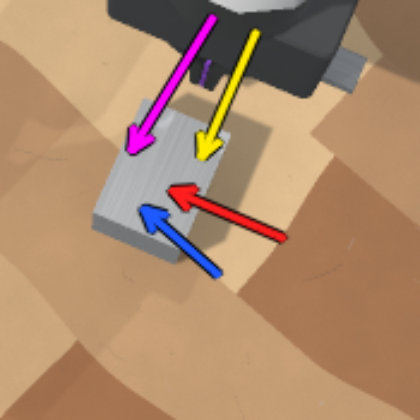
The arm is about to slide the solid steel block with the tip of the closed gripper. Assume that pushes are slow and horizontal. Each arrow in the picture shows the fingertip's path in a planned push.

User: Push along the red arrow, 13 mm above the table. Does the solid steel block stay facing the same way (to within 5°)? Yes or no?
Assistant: Yes

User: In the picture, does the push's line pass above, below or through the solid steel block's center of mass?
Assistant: Through it

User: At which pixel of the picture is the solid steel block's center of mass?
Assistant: [159, 182]

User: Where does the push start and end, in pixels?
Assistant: From [282, 237] to [172, 190]
